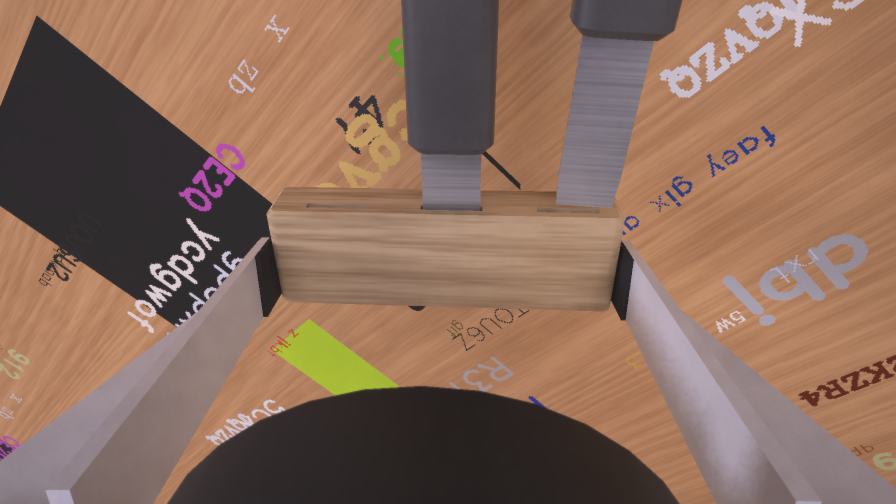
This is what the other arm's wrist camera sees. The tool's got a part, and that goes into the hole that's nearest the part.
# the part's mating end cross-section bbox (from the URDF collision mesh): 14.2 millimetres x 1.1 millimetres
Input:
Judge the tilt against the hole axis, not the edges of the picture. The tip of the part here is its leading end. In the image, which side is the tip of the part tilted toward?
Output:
Left

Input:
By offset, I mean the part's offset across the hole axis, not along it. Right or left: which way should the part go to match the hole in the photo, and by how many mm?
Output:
Left, 3.4 mm

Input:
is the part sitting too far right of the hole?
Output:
yes

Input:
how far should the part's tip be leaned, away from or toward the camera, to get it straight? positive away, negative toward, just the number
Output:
-3°

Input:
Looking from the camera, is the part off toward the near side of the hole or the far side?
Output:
Near side

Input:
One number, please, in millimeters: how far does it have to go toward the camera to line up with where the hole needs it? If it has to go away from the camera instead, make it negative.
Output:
-1.8 mm
